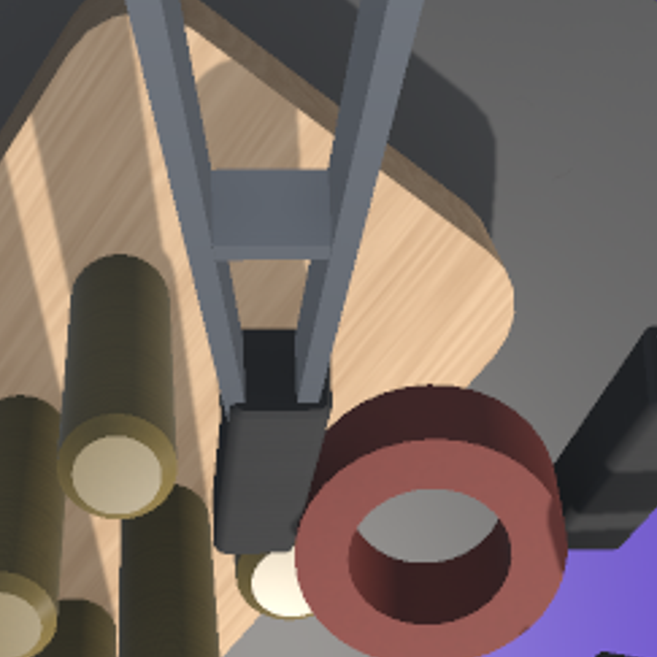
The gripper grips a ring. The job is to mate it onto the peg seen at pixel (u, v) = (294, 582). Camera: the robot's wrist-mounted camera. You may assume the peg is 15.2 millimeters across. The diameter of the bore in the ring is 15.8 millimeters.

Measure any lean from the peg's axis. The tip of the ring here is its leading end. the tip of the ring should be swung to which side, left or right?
left
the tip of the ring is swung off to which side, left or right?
right
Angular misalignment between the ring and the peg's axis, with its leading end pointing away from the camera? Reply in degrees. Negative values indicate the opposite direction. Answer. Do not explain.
2
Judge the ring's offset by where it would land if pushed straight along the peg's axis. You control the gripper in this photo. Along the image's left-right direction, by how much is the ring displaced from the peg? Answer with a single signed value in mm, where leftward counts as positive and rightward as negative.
-16.8 mm
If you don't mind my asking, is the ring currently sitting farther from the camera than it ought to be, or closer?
closer
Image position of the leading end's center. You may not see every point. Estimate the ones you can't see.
[426, 499]
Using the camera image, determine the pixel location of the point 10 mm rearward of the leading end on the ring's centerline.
[428, 551]
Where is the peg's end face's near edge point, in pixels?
[285, 547]
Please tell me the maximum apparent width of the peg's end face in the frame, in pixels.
85 px
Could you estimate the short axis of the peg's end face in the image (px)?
69 px
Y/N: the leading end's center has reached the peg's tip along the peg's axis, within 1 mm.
no
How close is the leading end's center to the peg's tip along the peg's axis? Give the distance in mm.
30.1 mm
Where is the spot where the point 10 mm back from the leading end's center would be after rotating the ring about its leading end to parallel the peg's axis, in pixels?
[441, 551]
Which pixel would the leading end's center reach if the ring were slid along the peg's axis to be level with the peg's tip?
[387, 368]
